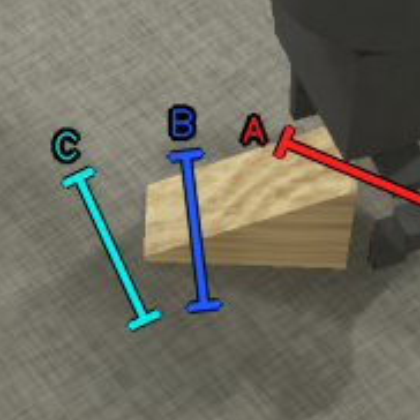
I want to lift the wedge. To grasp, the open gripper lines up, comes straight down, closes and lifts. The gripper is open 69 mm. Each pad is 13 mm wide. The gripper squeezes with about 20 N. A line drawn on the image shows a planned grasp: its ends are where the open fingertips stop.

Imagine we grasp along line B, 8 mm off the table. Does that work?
Yes.
